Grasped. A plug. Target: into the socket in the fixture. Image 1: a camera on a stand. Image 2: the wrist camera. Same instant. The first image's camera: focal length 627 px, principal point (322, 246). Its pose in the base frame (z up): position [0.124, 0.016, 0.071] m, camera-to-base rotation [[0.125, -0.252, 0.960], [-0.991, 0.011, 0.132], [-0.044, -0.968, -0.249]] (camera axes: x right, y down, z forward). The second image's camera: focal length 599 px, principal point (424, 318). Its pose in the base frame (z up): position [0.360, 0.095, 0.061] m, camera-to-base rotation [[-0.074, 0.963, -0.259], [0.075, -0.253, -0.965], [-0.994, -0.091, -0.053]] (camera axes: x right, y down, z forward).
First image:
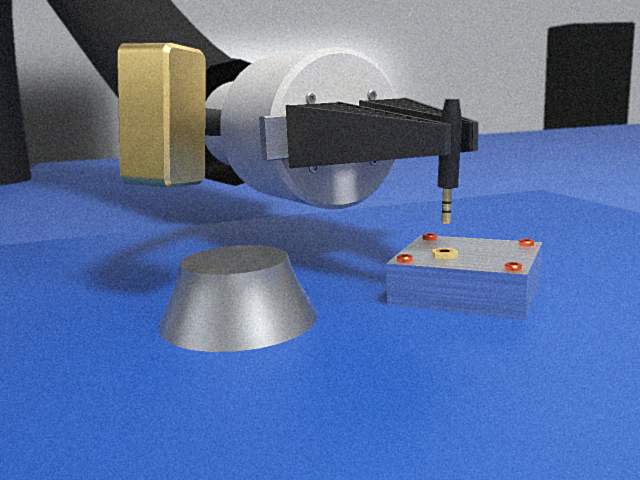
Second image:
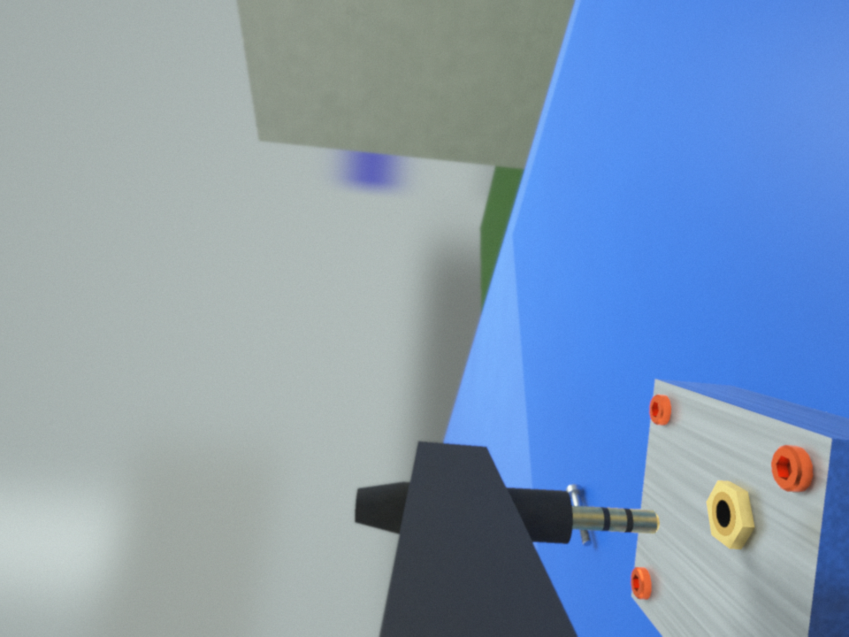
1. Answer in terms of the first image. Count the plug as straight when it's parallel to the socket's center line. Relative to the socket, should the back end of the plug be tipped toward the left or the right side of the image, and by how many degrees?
Toward the left side, 3 degrees
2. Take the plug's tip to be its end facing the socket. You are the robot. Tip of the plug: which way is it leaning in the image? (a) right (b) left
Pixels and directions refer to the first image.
b
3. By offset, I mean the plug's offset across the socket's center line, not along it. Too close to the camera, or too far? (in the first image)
Too far.
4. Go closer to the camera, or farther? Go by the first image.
Closer.
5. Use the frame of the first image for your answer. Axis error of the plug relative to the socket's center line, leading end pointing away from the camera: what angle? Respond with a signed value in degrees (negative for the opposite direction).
-1
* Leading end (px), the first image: (445, 223)
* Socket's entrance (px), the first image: (444, 250)
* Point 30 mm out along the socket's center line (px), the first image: (445, 173)
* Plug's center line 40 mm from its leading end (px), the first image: (451, 116)
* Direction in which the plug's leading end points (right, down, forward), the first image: [0.00, 0.97, 0.24]
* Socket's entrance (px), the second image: (723, 513)
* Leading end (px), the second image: (656, 522)
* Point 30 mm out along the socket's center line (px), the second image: (533, 499)
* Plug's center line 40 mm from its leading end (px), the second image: (397, 507)
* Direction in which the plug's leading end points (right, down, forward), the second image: [1.00, 0.06, 0.01]
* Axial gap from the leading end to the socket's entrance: 10.5 mm
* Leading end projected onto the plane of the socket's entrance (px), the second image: (722, 526)
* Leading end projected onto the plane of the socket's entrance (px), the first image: (445, 249)
